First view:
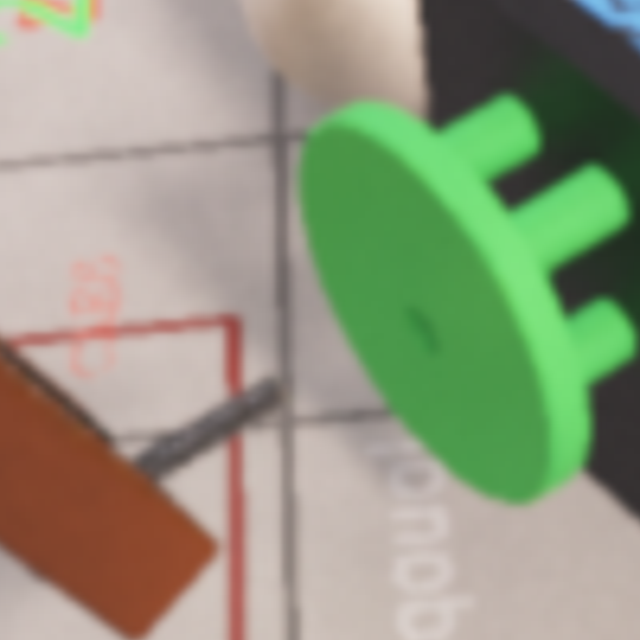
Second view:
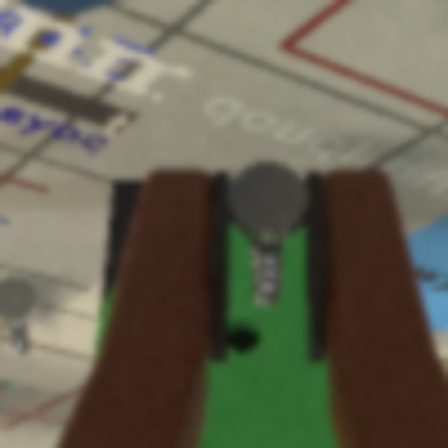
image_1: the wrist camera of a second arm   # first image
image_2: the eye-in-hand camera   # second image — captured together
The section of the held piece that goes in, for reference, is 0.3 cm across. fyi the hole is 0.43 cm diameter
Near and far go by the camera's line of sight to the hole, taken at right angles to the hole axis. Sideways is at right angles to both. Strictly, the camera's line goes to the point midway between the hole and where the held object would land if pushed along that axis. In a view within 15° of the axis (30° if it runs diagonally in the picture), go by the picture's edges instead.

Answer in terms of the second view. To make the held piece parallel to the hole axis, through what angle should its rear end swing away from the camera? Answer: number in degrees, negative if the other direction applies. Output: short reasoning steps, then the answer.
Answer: Tip at [267, 294]
20 mm back along its center line: [267, 210]
If it were straight, that would be at [267, 210]
The difference has a component of 0.0 px further from the camera
At about 10.06 px/mm, that's 0.0 / 10.06 = 0.0 mm
Its rear end leans asin(0.0 / 20) = 0° that way
So: 0
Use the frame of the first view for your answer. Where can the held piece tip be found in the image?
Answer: [279, 389]
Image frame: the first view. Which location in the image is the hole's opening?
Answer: [422, 331]
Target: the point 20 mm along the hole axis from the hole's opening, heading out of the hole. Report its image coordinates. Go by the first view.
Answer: [207, 461]
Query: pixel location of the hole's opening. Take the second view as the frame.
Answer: [242, 335]
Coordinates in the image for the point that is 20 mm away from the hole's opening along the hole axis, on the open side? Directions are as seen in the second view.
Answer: [239, 264]
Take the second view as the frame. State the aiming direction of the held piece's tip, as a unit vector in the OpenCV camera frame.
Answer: [0.00, 0.45, 0.89]
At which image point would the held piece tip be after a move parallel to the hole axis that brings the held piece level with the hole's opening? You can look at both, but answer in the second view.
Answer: [266, 333]
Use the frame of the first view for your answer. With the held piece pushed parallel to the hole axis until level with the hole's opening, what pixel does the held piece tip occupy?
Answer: [402, 316]
